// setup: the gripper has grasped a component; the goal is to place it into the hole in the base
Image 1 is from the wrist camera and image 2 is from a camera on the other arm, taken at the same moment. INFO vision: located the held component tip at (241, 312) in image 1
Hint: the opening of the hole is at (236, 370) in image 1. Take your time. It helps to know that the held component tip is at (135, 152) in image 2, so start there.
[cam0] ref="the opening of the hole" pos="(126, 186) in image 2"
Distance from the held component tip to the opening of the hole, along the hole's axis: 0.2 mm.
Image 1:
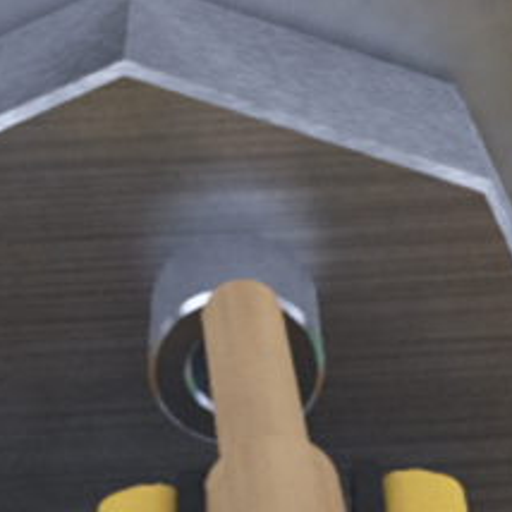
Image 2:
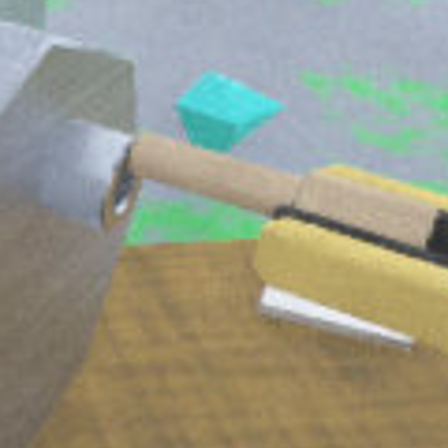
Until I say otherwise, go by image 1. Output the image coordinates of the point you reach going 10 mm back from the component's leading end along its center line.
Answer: (257, 407)
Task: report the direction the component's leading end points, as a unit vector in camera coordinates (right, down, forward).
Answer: [-0.10, -0.32, 0.94]
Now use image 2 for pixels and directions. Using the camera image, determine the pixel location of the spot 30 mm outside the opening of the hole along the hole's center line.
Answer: (414, 279)
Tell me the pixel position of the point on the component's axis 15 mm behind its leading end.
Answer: (276, 194)
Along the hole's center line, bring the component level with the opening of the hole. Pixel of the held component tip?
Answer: (133, 151)
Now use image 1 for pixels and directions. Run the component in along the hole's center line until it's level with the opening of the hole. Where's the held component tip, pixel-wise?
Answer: (241, 310)
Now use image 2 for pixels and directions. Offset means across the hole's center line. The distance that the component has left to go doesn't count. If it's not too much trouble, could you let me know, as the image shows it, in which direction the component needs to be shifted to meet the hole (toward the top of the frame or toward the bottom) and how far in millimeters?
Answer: Toward the bottom of the frame, 3.7 mm
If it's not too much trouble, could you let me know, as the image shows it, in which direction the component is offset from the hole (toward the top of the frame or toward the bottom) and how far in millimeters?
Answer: Toward the top of the frame, 3.7 mm
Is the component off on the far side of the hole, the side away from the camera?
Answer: No
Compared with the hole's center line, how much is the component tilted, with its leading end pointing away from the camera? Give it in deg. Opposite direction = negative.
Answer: -4
